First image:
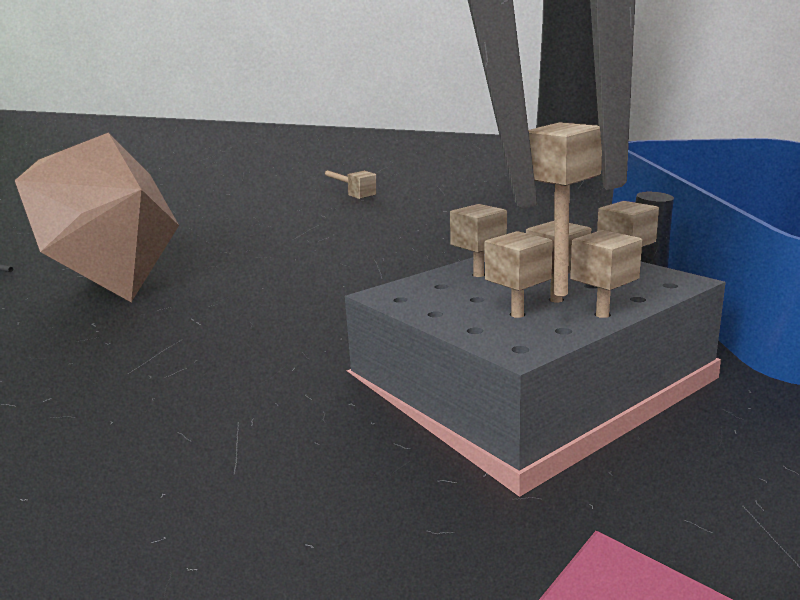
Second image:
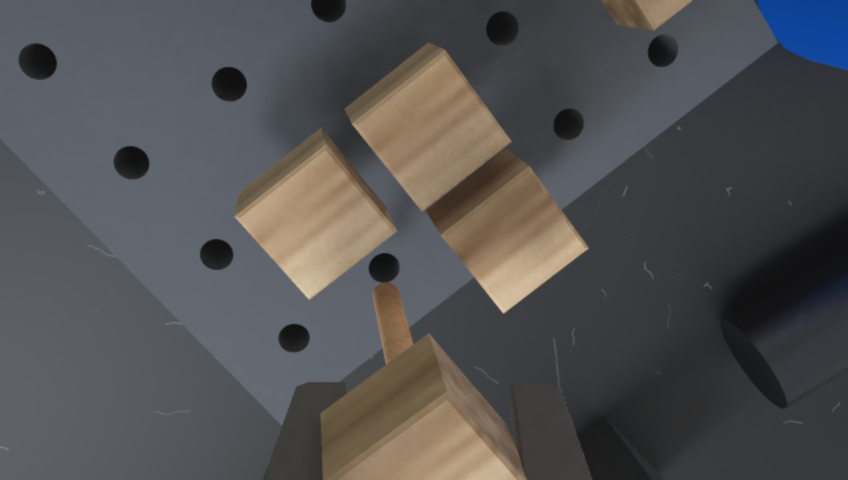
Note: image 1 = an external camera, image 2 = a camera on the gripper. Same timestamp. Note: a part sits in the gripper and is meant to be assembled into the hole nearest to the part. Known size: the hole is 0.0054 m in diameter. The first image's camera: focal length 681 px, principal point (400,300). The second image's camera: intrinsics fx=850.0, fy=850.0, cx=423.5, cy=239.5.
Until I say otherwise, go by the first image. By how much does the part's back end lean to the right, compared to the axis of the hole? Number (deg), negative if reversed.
-1
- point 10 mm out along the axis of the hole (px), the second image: (391,288)
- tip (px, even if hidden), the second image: (385,293)
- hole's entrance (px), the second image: (384,267)
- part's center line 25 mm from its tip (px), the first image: (561,217)
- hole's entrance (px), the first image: (563,331)
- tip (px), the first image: (560,294)
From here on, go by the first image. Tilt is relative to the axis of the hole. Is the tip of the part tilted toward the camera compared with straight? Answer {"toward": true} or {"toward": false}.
{"toward": false}
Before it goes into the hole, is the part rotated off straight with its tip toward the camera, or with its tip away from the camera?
It's rotated with its tip away from the camera.
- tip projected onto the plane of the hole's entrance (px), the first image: (559,331)
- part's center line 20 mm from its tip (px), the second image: (399,350)
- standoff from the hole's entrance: 12.4 mm
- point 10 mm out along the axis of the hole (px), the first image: (564,301)
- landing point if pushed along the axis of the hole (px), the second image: (377,268)
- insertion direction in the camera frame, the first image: [0.05, 0.93, 0.35]
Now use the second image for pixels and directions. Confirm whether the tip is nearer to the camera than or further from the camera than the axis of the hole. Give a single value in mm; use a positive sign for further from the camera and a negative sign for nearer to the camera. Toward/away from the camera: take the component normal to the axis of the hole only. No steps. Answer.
-0.4
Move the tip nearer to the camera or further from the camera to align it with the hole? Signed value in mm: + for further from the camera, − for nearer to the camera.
0.4
